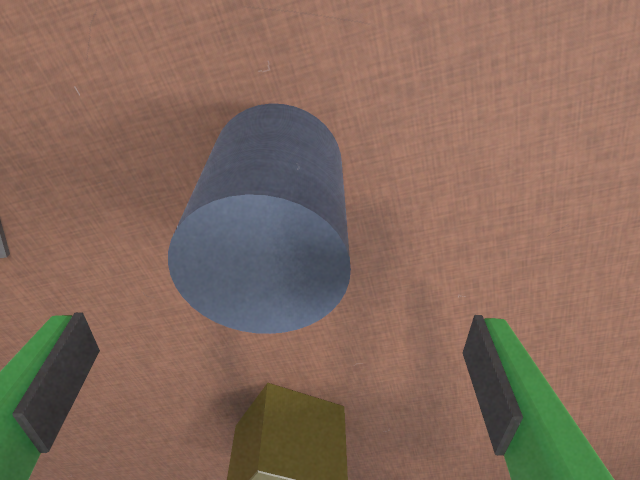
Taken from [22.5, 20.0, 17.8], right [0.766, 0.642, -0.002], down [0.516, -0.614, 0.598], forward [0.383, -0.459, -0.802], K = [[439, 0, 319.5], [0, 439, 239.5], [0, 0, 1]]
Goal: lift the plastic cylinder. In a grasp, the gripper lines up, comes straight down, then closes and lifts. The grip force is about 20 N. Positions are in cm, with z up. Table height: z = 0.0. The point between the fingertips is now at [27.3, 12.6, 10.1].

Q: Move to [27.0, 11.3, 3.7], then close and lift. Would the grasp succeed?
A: Yes.

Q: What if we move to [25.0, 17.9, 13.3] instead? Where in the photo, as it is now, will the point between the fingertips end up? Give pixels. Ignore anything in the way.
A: [370, 231]

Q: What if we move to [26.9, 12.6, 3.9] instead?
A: [283, 197]
